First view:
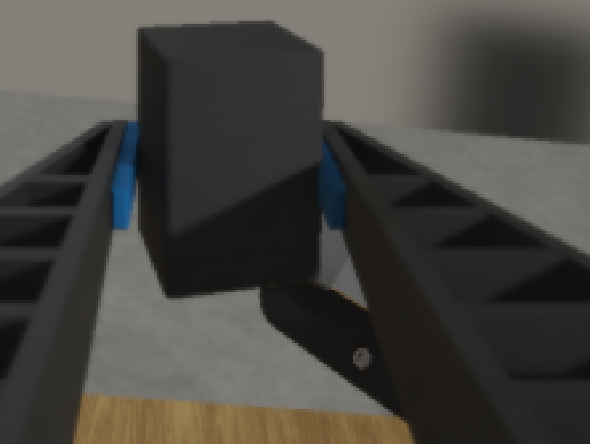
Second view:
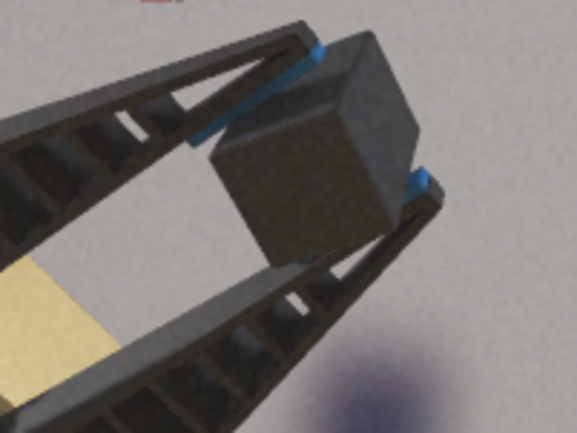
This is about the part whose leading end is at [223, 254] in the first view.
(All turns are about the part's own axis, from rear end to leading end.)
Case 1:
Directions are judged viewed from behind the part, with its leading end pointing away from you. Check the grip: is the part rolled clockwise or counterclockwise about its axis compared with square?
Counterclockwise
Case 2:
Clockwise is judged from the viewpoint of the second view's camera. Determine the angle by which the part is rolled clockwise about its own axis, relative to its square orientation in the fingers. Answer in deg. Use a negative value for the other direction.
14
